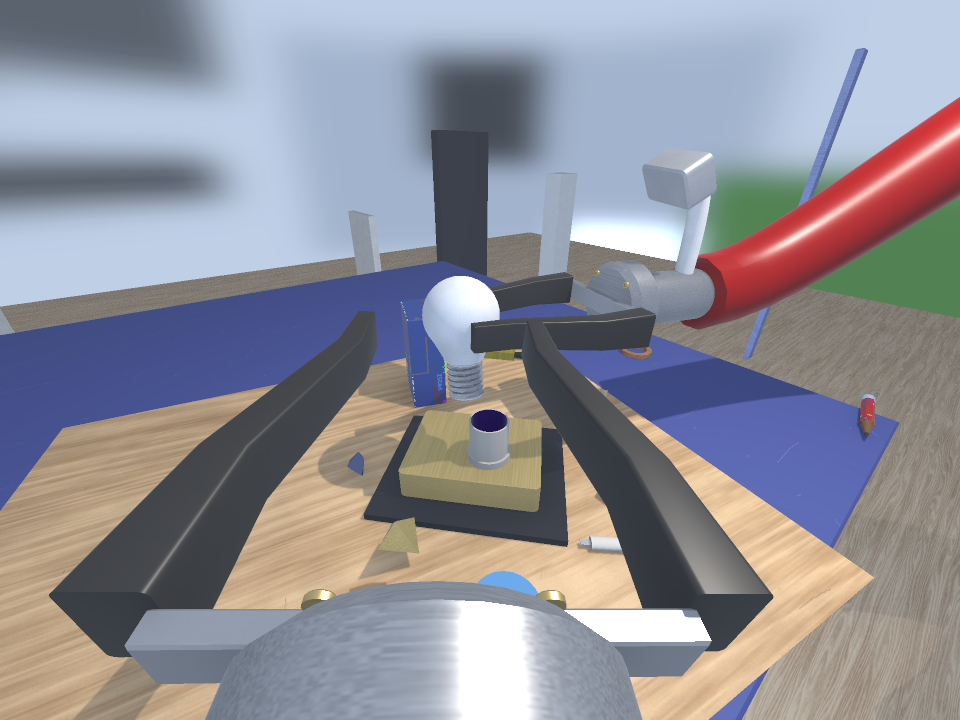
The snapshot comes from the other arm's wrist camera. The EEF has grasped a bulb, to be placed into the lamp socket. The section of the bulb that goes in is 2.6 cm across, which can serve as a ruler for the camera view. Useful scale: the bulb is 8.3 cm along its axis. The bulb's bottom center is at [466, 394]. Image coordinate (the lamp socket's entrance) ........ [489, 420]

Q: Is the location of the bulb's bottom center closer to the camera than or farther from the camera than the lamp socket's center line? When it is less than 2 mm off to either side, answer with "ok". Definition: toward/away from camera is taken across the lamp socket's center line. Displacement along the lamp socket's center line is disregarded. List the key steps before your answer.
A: Bottom at [466, 394], lamp socket at [489, 420]
Gap along the axis ≈ 20.8 mm
Pushed straight in, it lands at [467, 417]
Its miss has a component of 2.5 px farther from the camera
Scale that way ≈ 0.82 px/mm
Offset = 2.5 / 0.82 = 3.0 mm
Answer: Farther
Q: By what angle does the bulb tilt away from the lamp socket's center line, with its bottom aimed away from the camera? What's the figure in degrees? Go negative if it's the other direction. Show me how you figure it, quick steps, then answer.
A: Bottom at [466, 394]
50 mm back along its center line: [461, 325]
If it were straight, that would be at [466, 329]
The difference has a component of 5.2 px farther from the camera
At about 0.59 px/mm, that's 5.2 / 0.59 = 8.8 mm
Its upper end leans asin(8.8 / 50) = 10° that way, so its bottom points closer to the camera
Answer: -10
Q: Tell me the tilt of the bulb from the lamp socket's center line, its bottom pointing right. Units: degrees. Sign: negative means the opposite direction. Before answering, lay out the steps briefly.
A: Bottom at [466, 394]
50 mm back along its center line: [461, 325]
If it were straight, that would be at [466, 329]
The difference has a component of 4.6 px left
At about 1.51 px/mm, that's 4.6 / 1.51 = 3.0 mm
Its upper end leans asin(3.0 / 50) = 3° that way, so its bottom points right
Answer: 3
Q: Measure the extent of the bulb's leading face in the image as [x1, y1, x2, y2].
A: [450, 387, 483, 400]
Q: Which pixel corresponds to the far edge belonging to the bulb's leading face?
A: [467, 387]
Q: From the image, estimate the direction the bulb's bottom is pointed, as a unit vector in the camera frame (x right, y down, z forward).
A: [0.06, 0.95, 0.30]
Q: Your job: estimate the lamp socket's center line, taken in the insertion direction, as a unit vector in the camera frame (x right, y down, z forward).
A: [0.00, 0.88, 0.47]
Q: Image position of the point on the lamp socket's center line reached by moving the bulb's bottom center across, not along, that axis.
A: [489, 396]
